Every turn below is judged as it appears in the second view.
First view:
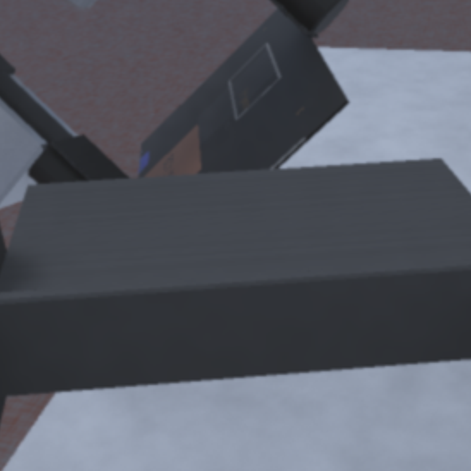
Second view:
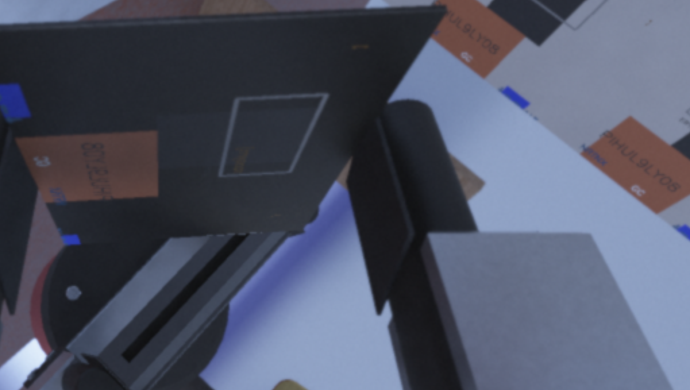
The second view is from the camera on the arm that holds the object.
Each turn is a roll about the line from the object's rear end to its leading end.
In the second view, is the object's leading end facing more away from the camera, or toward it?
Away

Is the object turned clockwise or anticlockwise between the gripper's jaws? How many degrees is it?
Anticlockwise, 4 degrees

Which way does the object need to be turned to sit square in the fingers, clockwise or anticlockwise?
Clockwise
